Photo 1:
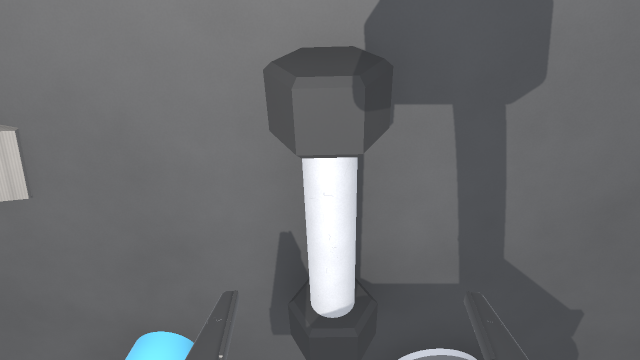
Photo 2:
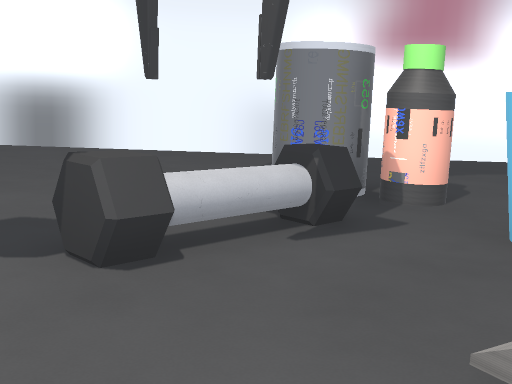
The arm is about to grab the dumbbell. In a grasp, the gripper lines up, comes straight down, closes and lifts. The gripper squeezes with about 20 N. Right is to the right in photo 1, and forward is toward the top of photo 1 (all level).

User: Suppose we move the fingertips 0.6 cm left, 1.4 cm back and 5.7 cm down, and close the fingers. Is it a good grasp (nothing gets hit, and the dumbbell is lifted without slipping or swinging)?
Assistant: Yes

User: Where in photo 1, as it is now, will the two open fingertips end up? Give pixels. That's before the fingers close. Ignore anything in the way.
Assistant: [249, 225] and [413, 226]

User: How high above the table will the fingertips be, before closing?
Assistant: 1.9 cm
